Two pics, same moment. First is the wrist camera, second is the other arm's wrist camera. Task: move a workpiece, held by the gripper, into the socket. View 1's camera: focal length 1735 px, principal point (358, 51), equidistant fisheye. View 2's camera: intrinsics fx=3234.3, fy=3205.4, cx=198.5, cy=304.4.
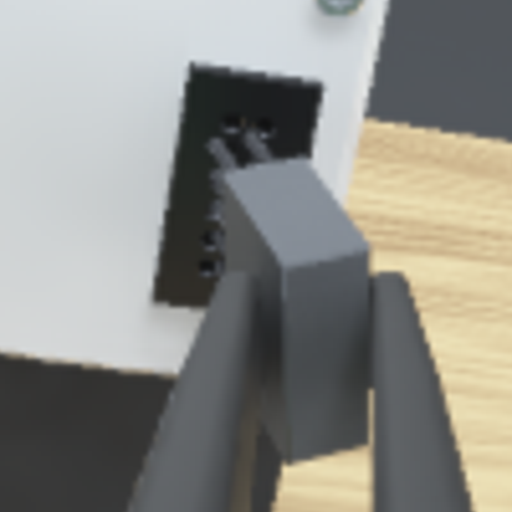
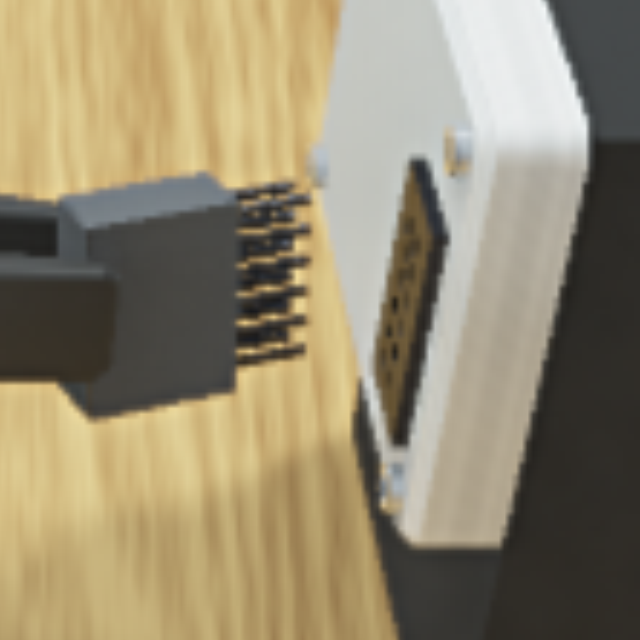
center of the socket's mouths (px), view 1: (235, 199)
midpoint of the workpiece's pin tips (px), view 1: (235, 217)
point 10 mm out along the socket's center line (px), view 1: (237, 245)
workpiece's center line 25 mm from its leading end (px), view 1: (327, 359)
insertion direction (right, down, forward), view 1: [-0.08, -0.39, 0.92]
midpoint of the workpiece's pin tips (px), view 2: (299, 268)
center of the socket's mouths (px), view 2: (399, 303)
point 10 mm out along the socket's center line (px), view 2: (305, 301)
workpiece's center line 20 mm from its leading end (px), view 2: (121, 301)
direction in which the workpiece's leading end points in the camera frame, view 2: [0.91, -0.17, 0.38]
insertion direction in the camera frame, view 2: [0.99, 0.02, 0.15]
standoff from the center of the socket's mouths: 11.0 mm
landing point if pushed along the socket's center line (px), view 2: (403, 270)
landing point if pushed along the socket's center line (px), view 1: (233, 167)
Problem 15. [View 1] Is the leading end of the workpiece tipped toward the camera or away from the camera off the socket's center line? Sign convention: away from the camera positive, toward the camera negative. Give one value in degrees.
-4
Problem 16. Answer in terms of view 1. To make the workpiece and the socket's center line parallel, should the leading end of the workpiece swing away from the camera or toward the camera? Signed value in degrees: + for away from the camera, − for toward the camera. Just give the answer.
4
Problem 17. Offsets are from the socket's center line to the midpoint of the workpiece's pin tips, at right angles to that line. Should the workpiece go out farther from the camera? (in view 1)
Yes
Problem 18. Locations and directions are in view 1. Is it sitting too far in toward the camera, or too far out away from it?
Too far in toward the camera
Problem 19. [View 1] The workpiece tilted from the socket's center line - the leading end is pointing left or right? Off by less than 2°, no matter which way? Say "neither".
left
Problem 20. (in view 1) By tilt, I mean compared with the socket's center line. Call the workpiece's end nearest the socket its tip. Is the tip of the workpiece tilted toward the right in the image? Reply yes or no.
no
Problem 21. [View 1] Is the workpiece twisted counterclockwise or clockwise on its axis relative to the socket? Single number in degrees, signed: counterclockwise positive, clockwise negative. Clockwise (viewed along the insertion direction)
12
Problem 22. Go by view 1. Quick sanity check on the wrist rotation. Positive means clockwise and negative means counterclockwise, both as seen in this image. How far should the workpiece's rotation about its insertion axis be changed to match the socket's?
12°
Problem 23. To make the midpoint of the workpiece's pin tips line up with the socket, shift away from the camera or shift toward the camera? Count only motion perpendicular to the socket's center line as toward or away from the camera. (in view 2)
away
